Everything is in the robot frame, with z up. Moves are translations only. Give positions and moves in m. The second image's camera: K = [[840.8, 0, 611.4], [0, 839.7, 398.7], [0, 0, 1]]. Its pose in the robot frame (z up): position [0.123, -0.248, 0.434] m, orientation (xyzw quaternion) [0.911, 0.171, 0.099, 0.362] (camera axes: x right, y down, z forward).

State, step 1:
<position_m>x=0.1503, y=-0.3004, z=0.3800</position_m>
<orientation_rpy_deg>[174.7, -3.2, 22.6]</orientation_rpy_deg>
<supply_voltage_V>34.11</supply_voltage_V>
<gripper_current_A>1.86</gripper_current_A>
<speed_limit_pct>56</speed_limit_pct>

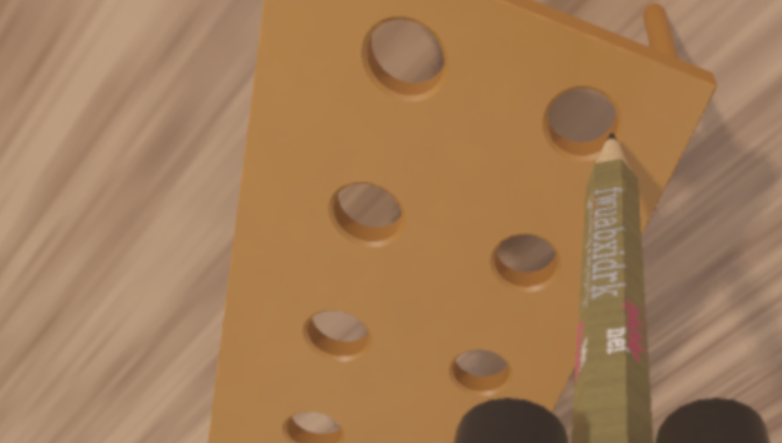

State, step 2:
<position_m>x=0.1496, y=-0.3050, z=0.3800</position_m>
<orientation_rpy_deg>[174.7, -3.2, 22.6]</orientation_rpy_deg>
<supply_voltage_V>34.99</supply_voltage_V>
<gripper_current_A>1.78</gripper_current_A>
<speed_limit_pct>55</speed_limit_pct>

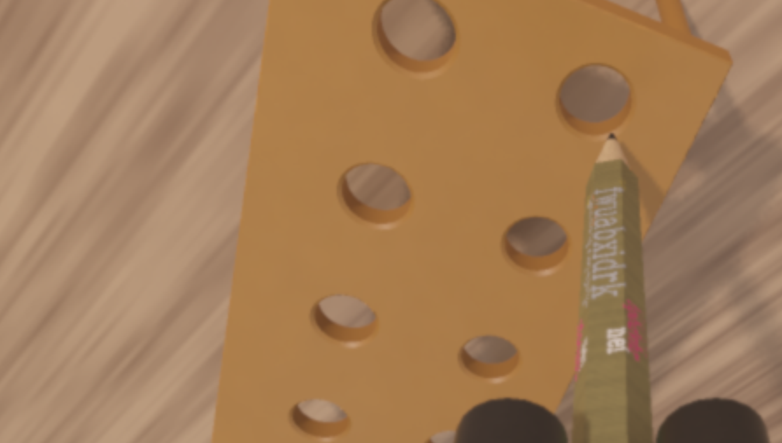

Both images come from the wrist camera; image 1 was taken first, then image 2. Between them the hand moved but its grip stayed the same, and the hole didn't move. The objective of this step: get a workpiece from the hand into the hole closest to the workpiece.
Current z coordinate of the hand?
0.3800
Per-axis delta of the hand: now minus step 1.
x=-0.0007, y=-0.0046, z=0.0000
